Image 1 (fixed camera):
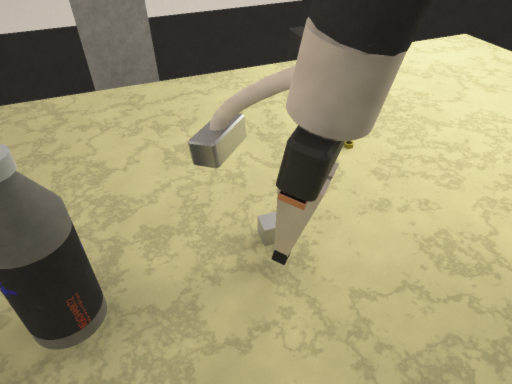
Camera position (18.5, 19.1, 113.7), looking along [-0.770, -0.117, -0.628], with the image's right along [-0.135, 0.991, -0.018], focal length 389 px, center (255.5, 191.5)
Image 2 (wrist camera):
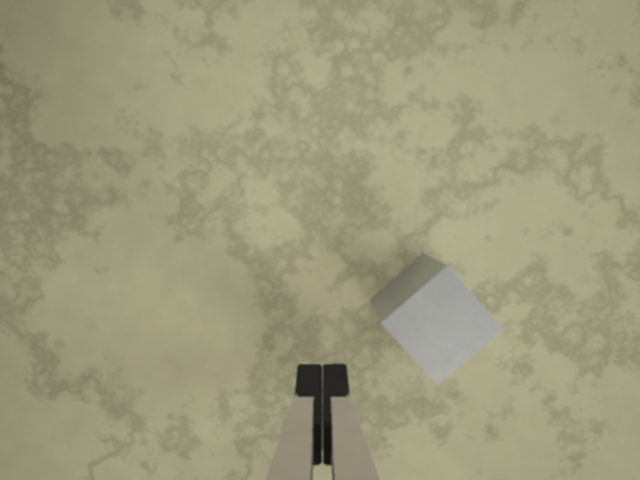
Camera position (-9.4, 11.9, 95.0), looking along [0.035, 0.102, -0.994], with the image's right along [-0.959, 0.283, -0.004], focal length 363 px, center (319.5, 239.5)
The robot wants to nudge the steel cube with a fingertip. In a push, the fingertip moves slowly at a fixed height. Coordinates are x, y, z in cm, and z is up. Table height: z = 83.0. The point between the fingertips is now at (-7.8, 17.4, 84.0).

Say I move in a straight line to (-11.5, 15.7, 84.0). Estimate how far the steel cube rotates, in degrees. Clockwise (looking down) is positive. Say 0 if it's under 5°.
42
